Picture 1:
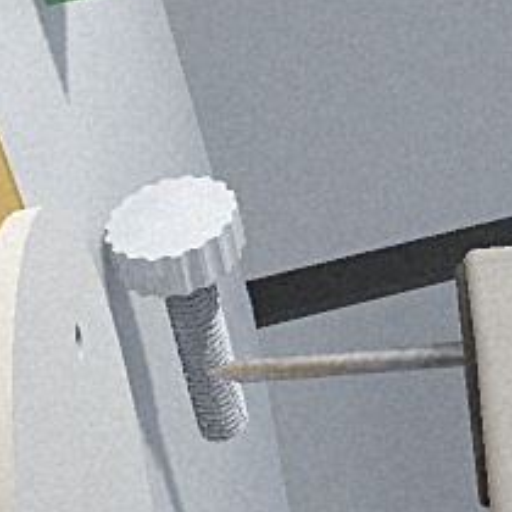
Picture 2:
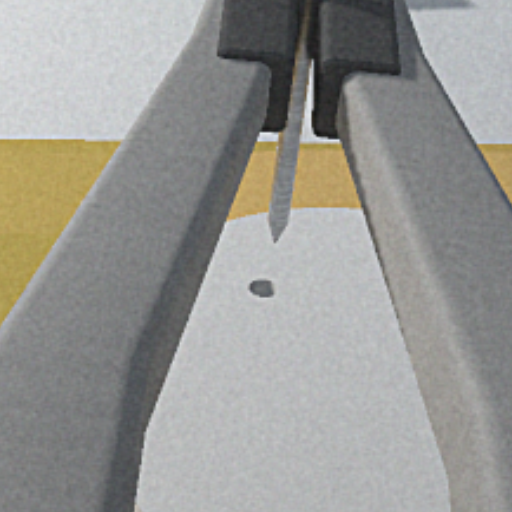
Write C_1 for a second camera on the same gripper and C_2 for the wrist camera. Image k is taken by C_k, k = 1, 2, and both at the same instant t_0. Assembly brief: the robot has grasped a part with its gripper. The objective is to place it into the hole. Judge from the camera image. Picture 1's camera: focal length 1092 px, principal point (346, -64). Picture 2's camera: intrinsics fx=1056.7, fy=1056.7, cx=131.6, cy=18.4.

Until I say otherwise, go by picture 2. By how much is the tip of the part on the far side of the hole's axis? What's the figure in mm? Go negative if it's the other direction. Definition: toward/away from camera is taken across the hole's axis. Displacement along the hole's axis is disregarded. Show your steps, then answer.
Picture 2: tip at (275, 242), hole at (263, 288)
Picture 1: tip at (206, 373), hole at (79, 342)
Let g be the gap along the axis, d the offset away from picture 2's camera, and s the offset to the right in picture 2
s ≈ 1.4 mm
In picture 2 it looks 7.3 mm out along the axis: 0.8 g + 0.61 d = 7.3
In picture 1 it looks 8.1 mm across the axis (down is positive): -0.61 d + 0.79 s = 8.1
Solving: g = 17.9 mm, d = -11.5 mm
Answer: -11.5
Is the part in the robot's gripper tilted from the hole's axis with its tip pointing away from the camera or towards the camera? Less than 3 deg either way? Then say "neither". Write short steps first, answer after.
If it were straight, the part would be seen about 55° from end-on
It's seen about 44° from end-on
Its rear end leans 55 - 44 = 11° towards the camera, so its tip points away from the camera
Answer: away
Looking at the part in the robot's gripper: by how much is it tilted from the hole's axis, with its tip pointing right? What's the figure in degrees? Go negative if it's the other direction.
-2
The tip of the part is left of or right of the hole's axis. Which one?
right
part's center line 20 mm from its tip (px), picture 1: (348, 362)
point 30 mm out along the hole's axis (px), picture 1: (279, 292)
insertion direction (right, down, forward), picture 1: [-0.97, 0.20, -0.11]
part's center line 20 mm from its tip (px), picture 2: (287, 148)
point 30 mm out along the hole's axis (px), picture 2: (274, 139)
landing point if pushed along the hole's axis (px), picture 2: (268, 332)
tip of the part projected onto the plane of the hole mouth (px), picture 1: (77, 406)
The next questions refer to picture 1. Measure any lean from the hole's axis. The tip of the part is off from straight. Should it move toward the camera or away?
toward
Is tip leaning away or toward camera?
away
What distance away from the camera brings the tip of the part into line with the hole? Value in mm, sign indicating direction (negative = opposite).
8.1
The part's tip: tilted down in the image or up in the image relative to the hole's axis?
up
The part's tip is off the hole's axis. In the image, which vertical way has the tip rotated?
Up
